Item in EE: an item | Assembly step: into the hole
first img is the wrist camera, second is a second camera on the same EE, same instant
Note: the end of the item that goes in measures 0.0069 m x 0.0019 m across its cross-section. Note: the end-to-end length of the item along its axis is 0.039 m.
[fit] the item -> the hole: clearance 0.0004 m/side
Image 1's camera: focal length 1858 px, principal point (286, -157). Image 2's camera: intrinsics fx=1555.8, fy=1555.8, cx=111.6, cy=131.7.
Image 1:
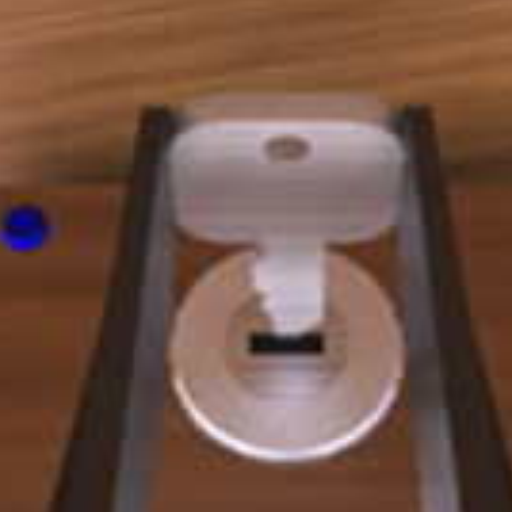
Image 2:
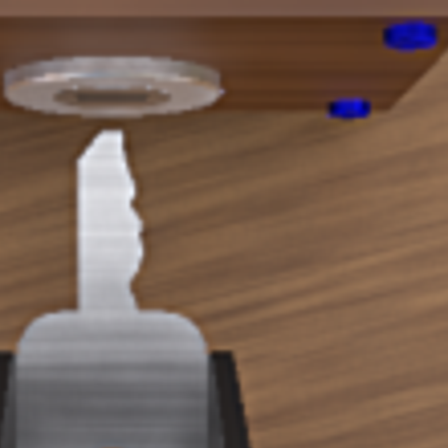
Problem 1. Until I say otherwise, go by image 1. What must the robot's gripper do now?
It's lined up and straight, so push it straight in.
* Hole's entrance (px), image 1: (286, 344)
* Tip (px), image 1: (286, 326)
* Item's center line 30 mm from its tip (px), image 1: (286, 166)
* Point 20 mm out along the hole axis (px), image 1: (286, 245)
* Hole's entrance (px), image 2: (112, 97)
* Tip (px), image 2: (112, 133)
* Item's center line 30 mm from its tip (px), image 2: (112, 415)
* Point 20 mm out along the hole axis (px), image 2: (112, 282)
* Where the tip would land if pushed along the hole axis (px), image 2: (112, 97)
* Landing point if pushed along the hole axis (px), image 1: (286, 344)
